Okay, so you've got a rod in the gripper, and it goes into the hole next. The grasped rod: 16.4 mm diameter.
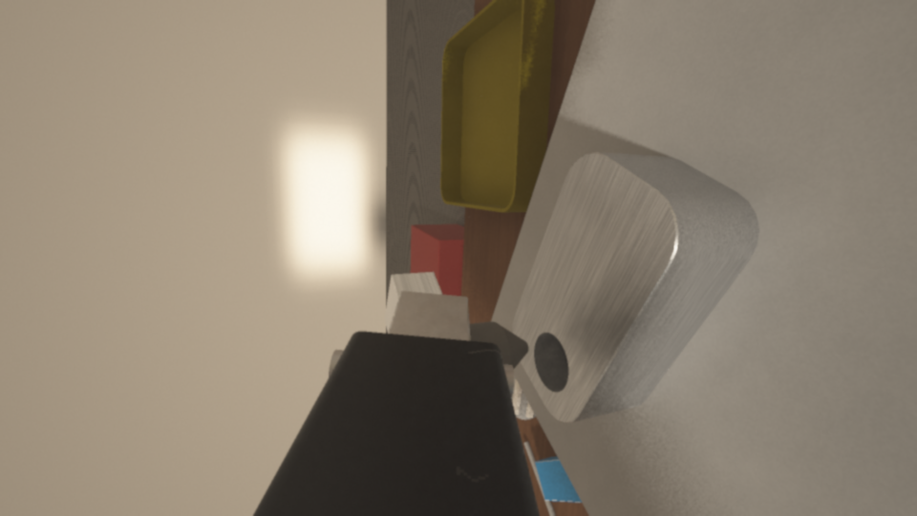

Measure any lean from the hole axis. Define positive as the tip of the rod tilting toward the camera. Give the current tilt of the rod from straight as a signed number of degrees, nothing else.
-2
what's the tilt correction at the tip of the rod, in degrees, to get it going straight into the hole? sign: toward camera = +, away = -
+2°
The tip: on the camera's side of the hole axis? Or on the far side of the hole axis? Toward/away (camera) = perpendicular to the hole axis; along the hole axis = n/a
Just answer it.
camera's side
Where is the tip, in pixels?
(525, 347)
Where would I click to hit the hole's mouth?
(550, 361)
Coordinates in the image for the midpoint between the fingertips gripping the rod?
(429, 350)
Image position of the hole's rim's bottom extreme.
(556, 392)
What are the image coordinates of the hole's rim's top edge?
(544, 332)
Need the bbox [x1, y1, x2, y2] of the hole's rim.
[534, 332, 568, 392]
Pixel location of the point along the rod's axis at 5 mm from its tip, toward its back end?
(510, 349)
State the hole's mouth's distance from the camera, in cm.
12.6 cm
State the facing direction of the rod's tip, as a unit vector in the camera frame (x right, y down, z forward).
[0.91, -0.02, 0.41]
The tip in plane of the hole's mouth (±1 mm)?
no
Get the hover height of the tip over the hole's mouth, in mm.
8.7 mm
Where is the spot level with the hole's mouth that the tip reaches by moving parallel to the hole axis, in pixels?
(550, 343)
